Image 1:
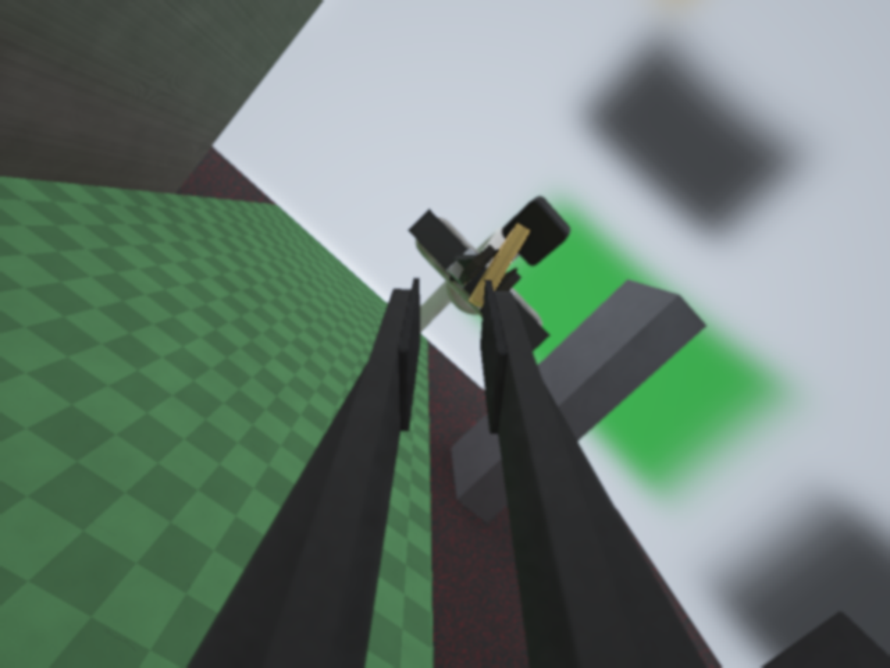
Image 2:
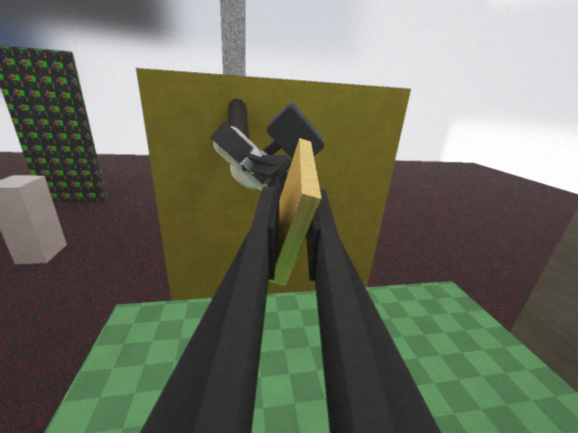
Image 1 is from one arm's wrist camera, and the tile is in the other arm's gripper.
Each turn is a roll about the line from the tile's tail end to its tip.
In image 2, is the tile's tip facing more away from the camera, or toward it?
Away

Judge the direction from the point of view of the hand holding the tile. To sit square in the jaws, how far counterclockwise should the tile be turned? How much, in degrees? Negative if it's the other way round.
+15

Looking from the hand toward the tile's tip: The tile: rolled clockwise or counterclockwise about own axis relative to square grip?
Clockwise

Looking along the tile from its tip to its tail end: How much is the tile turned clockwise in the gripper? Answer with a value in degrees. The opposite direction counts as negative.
-15
